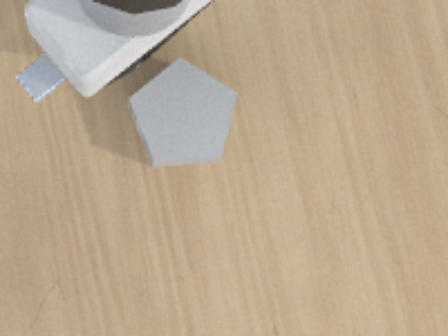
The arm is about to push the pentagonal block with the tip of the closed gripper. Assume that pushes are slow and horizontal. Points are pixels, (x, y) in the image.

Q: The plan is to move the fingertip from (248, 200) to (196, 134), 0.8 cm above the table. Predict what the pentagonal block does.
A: It slides along with almost no turn.
